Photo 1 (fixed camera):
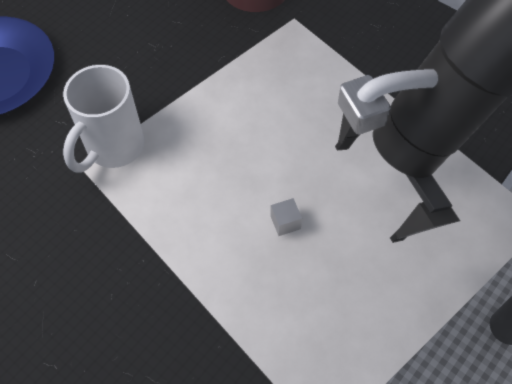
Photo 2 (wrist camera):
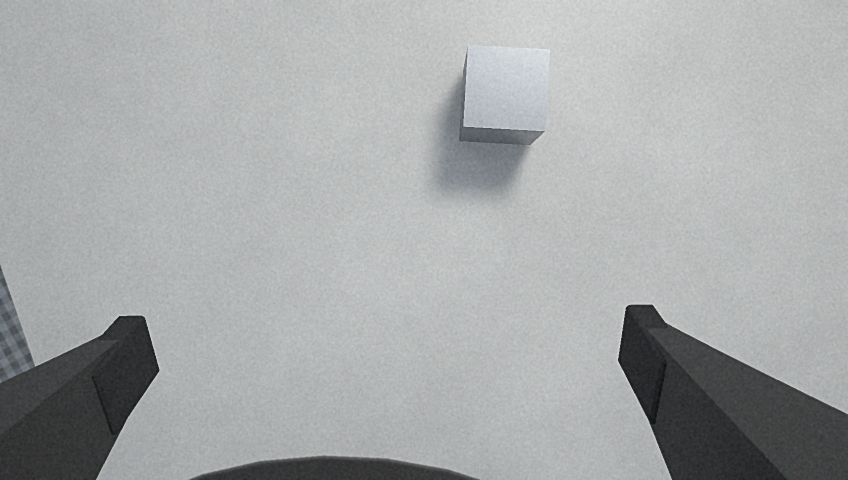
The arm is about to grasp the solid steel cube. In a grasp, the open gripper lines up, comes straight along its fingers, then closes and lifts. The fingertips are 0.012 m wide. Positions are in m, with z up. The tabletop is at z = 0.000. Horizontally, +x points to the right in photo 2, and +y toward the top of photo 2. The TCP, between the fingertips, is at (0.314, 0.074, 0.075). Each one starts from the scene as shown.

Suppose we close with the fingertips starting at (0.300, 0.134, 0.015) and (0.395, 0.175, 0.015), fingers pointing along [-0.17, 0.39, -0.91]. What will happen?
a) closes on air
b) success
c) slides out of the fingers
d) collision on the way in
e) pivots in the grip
b

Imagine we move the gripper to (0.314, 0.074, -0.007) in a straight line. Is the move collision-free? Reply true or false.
false

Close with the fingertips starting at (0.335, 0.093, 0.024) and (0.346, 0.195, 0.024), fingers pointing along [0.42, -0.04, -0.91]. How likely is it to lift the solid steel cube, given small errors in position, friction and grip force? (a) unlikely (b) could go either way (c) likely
c

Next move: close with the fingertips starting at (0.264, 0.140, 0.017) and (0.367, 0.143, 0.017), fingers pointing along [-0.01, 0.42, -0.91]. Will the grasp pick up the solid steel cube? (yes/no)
yes

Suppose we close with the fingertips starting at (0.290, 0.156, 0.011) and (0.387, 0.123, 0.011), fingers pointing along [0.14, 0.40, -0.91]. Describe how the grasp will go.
It's held firmly, and lifts cleanly.

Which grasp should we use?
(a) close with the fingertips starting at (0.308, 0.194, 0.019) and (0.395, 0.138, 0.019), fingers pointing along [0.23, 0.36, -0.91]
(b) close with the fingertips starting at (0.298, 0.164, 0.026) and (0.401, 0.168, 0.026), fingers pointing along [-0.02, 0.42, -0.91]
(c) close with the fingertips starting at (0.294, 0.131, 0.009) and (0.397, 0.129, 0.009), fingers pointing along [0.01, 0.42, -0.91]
(c)
